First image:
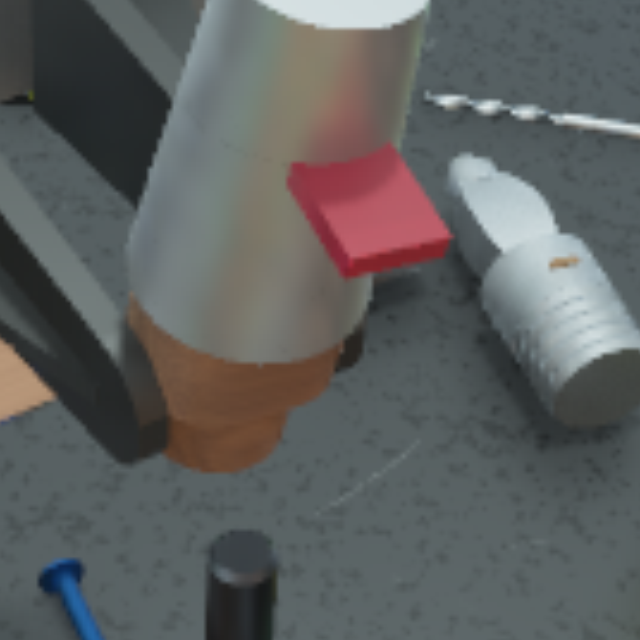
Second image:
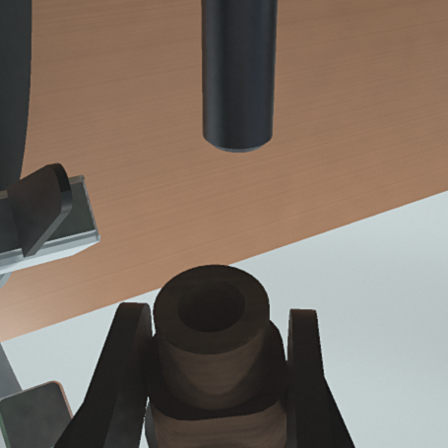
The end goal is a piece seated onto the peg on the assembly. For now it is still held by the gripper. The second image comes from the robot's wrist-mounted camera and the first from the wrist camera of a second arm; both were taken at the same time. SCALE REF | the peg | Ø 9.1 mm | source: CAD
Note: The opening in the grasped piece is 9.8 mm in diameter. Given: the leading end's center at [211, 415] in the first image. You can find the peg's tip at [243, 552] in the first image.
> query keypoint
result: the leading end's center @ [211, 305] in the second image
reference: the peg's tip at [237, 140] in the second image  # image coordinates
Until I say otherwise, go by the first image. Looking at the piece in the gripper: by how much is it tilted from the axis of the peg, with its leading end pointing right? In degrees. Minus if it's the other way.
-7
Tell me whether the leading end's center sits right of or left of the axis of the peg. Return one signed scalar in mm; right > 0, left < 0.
-4.3
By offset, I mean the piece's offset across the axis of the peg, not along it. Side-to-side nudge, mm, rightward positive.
4.3 mm
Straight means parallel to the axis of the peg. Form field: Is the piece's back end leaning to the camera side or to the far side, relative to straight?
The back end leans 6° to the camera side.
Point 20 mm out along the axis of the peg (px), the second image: [235, 266]
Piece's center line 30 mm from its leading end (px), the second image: [222, 426]
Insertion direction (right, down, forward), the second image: [0.01, -0.89, -0.45]
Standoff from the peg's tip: 24.9 mm
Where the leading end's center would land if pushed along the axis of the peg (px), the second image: [210, 149]
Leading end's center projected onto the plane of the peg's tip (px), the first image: [208, 548]
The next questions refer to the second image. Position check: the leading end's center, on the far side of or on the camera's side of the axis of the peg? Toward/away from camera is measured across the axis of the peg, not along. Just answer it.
Camera's side
